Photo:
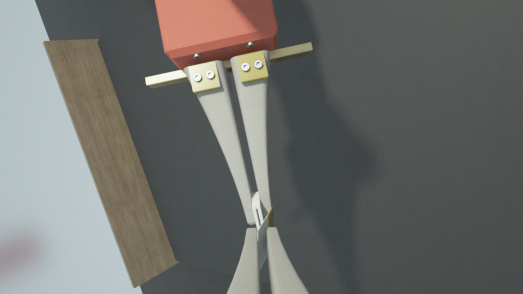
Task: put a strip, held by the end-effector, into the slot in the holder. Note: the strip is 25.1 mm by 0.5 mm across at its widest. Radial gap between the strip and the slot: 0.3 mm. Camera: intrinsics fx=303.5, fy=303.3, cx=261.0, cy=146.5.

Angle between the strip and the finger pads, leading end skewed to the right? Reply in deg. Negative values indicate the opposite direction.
+20.1
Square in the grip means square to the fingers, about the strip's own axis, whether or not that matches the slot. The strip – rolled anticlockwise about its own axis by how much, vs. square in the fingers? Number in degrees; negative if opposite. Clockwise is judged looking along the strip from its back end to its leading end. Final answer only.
+0.4
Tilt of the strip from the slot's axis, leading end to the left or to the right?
Right
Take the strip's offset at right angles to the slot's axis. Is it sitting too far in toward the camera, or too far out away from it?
Too far in toward the camera
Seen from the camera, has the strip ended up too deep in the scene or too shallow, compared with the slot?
Too shallow
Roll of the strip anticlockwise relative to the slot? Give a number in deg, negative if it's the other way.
-10.9
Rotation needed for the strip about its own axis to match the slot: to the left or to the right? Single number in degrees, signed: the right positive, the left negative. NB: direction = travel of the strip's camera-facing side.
-10.9
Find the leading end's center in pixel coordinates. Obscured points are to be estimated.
(272, 225)
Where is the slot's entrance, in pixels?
(261, 228)
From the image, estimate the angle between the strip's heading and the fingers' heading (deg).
20.1°
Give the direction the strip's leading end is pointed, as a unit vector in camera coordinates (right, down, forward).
[0.31, -0.26, 0.92]
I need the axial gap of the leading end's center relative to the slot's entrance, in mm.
1.2 mm
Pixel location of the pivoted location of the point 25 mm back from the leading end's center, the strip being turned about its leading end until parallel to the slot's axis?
(276, 248)
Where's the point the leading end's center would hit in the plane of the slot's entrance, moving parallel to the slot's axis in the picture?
(272, 224)
